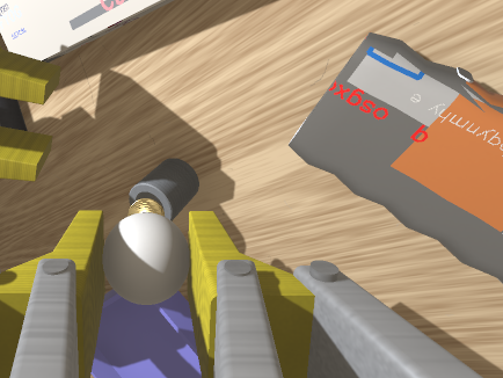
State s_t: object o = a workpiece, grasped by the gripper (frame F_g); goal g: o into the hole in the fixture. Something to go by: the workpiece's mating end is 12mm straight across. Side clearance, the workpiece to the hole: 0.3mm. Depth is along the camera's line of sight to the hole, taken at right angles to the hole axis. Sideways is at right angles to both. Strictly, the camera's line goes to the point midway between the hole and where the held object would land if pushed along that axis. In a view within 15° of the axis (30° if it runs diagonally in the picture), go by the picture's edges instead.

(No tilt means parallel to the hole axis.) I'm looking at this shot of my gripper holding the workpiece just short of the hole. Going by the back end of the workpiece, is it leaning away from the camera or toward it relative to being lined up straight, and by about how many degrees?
Toward the camera, 30.4°

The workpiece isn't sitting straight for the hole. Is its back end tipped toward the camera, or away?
Toward

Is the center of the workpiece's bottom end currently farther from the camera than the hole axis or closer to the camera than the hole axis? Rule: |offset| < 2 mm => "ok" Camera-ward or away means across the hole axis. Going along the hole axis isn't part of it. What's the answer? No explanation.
Closer

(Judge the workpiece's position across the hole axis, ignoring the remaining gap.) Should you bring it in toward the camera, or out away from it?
Out away from it
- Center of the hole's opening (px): (149, 206)
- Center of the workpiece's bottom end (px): (146, 214)
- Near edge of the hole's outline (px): (158, 198)
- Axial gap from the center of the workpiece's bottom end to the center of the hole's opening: 13.7 mm
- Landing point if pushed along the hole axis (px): (167, 194)
